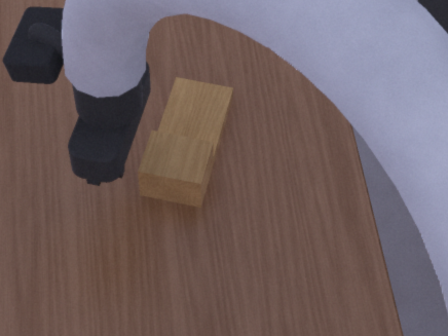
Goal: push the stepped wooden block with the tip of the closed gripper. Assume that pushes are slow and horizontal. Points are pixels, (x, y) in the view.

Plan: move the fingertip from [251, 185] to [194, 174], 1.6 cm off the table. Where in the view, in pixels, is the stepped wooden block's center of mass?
[183, 148]

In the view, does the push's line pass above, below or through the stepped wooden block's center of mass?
Below it

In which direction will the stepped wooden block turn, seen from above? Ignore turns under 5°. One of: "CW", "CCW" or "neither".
CW
